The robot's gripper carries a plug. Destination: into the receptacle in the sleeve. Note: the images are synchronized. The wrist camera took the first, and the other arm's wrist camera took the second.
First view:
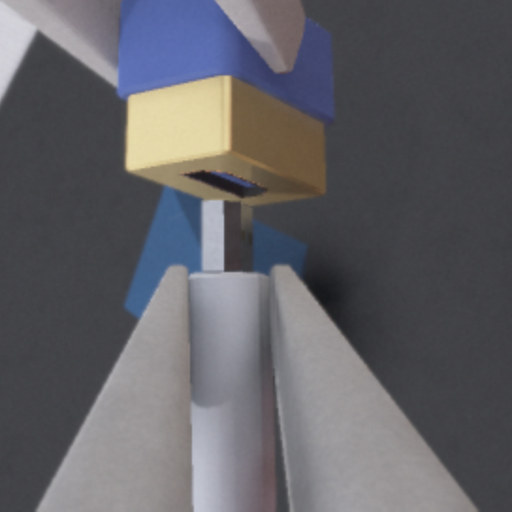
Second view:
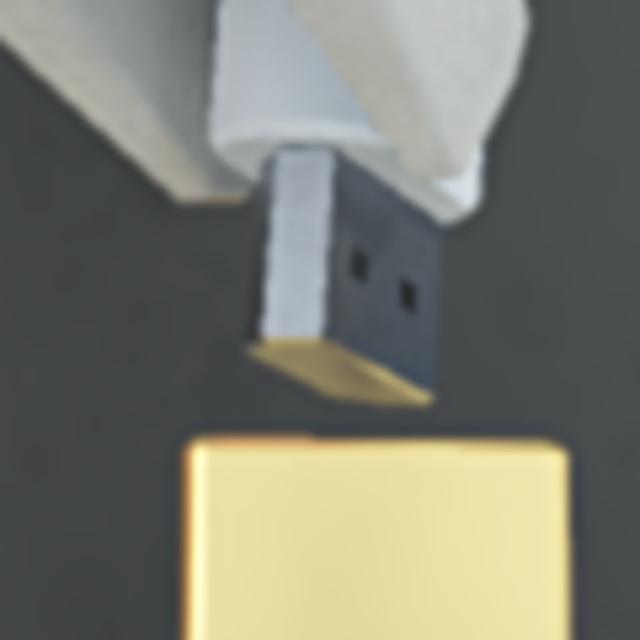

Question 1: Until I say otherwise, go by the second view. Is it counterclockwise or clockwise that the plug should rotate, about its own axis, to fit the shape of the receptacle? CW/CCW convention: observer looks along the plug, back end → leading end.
Counterclockwise
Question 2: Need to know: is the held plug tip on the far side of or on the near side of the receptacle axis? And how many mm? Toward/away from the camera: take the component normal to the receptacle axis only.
2.7 mm to the near side
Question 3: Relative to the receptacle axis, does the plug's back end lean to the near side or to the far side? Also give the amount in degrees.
7° to the far side
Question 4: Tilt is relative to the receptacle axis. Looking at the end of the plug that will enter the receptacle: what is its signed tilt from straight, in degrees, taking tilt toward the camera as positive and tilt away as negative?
7°
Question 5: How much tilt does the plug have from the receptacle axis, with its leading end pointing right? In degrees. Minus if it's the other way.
-3
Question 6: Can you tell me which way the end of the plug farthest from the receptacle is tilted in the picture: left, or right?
Right
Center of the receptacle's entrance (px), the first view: (229, 183)
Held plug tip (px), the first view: (229, 203)
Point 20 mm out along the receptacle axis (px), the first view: (229, 338)
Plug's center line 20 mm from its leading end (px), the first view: (231, 365)
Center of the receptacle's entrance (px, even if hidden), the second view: (368, 454)
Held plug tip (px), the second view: (332, 373)
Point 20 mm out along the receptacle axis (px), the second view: (370, 27)
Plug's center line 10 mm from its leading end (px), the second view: (346, 161)
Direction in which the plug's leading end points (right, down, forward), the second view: [-0.08, 0.95, -0.30]
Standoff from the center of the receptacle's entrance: 3.5 mm
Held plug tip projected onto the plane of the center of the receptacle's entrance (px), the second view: (332, 451)
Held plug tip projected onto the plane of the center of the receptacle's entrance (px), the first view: (229, 177)
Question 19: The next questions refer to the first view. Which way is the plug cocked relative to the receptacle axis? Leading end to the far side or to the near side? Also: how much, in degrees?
8° to the near side
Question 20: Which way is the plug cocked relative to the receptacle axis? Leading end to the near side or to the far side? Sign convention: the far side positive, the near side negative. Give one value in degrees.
-8
